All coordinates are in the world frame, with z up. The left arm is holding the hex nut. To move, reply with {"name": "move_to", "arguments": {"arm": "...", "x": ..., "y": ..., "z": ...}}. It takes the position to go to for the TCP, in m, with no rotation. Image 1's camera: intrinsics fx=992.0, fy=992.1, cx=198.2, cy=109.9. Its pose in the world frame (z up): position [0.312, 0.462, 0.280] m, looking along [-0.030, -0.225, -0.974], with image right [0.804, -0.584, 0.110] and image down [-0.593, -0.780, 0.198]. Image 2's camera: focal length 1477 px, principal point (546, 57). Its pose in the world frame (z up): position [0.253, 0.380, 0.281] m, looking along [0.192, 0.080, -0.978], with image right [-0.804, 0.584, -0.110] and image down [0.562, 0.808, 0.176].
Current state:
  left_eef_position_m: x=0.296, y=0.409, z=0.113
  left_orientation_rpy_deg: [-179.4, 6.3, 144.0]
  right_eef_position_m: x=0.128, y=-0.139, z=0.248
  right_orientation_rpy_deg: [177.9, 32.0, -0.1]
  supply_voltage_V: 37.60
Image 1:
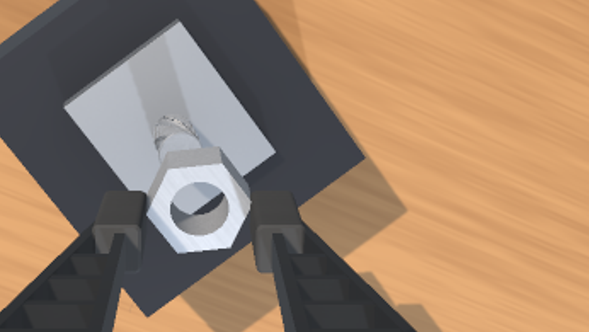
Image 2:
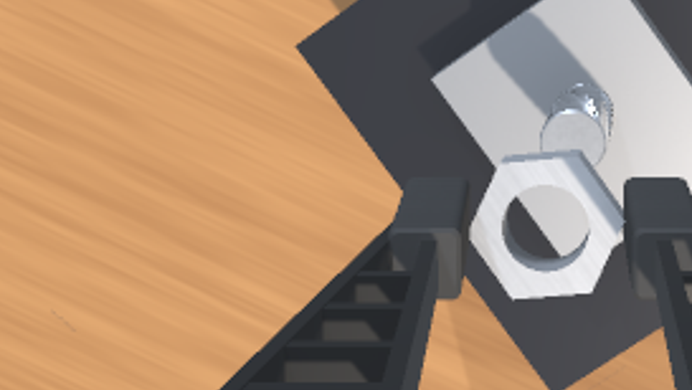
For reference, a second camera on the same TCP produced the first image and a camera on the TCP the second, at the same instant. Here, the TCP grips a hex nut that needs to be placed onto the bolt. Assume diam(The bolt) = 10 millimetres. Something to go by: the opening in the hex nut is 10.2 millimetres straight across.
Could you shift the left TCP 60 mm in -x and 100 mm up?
{"name": "move_to", "arguments": {"arm": "left", "x": 0.236, "y": 0.409, "z": 0.213}}

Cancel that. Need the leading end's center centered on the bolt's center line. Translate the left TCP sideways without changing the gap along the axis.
{"name": "move_to", "arguments": {"arm": "left", "x": 0.295, "y": 0.408, "z": 0.113}}

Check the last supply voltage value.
37.60 V
